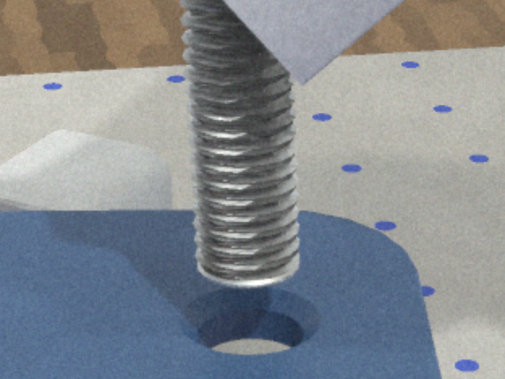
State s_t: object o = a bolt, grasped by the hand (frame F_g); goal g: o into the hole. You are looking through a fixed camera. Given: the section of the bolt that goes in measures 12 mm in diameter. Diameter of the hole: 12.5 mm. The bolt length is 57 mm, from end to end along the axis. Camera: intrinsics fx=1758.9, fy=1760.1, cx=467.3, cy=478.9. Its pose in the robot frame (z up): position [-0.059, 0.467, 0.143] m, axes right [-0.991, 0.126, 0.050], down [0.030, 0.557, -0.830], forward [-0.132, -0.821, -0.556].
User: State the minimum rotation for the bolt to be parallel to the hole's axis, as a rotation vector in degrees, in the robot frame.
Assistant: [-2, -1, 0]
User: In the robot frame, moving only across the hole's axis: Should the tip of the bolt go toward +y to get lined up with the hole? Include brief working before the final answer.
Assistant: Move to the right ≈ 0.1 mm, along [-1.00, 0.01, 0.00]
Move away from the viewer ≈ 1.0 mm, along [-0.01, -1.00, 0.00]
y: 0.1 × 0.01 + 1.0 × -1.0 = -1.0 mm
=> no
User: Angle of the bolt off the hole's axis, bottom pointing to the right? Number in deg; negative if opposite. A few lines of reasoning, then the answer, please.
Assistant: Bottom at (248, 268)
20 mm back along its center line: (241, 99)
If it were straight, that would be at (244, 101)
The difference has a component of 3.8 px to the left
At about 9.35 px/mm, that's 3.8 / 9.35 = 0.4 mm
Its tail end leans asin(0.4 / 20) = 1° that way, so its bottom points to the right
=> 1
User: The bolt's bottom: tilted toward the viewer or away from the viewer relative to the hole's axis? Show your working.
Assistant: If it were straight, the bolt would be seen about 63° from end-on
It's seen about 65° from end-on
Its tail end leans 65 - 63 = 2° away from the viewer, so its bottom points toward the viewer
=> toward
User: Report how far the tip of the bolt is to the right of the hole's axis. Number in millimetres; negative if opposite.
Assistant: -0.1
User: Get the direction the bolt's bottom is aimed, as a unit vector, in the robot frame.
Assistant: [-0.02, 0.04, -1.00]
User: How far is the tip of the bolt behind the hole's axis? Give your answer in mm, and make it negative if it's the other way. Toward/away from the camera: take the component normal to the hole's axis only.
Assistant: -1.0
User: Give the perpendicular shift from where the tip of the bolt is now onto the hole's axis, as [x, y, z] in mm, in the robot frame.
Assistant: [-0.1, -1.0, 0.0]
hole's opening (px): (250, 319)
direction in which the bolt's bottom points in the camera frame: [-0.03, 0.85, 0.53]
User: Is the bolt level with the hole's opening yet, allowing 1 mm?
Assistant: no
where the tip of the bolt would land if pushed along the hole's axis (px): (249, 323)
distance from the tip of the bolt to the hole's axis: 1.0 mm
